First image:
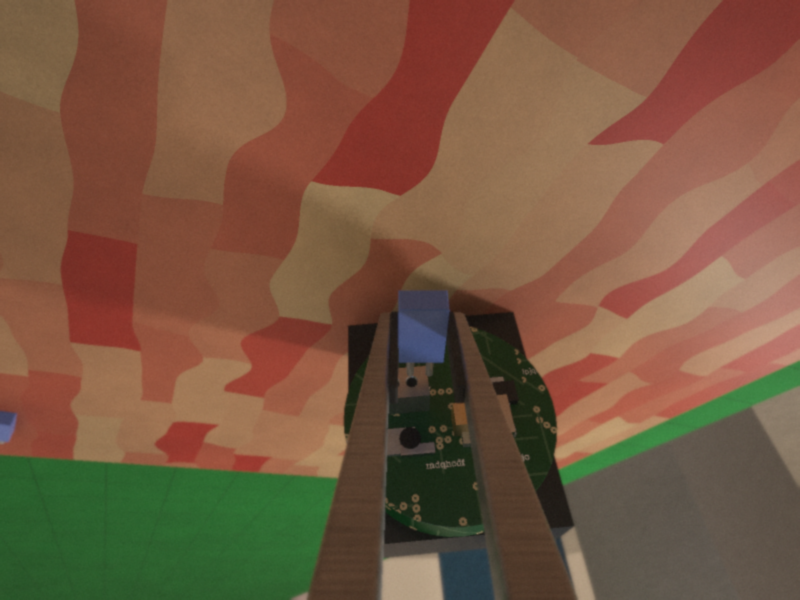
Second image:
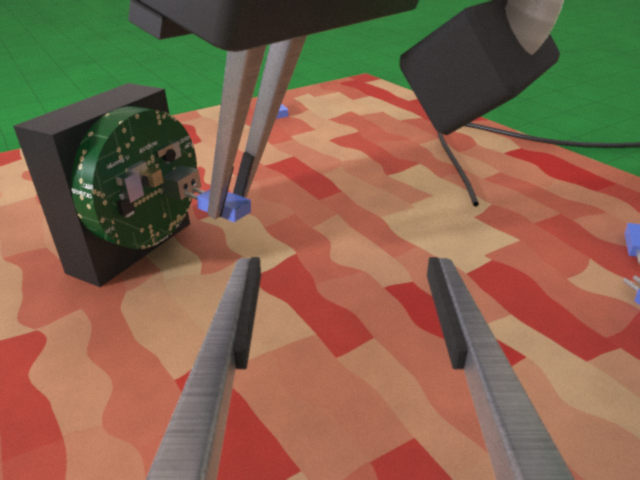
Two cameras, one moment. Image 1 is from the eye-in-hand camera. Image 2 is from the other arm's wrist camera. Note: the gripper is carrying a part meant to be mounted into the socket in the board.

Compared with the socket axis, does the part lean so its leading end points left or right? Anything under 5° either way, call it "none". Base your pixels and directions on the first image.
none
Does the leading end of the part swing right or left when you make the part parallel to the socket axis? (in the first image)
right
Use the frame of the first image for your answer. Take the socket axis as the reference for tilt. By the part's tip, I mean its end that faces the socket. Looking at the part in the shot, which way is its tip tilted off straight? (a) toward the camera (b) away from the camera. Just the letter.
a
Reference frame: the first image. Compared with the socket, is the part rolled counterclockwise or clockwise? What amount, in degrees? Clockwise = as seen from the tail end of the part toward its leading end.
clockwise, 4°
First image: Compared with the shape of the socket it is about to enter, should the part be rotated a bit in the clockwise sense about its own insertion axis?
No
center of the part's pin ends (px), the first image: (419, 373)
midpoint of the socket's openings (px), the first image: (402, 382)
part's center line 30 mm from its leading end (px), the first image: (423, 299)
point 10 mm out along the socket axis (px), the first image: (401, 364)
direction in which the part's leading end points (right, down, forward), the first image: [0.00, 0.67, 0.74]
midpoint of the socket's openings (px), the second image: (189, 184)
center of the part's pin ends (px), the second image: (189, 191)
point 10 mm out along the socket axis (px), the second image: (207, 188)
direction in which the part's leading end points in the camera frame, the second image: [-0.85, -0.31, 0.42]
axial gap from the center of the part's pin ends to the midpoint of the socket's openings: 3.7 mm
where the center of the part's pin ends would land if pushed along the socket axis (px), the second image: (183, 189)
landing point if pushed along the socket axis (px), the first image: (419, 379)
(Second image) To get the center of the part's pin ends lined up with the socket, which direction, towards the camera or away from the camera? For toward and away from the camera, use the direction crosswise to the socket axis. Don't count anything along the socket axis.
away
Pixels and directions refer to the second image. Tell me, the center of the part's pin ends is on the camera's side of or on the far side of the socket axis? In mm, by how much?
camera's side, 3.7 mm
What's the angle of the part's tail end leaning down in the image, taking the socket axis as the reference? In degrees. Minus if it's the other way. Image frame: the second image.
5
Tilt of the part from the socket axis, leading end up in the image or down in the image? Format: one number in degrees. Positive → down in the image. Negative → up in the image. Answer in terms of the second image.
-5
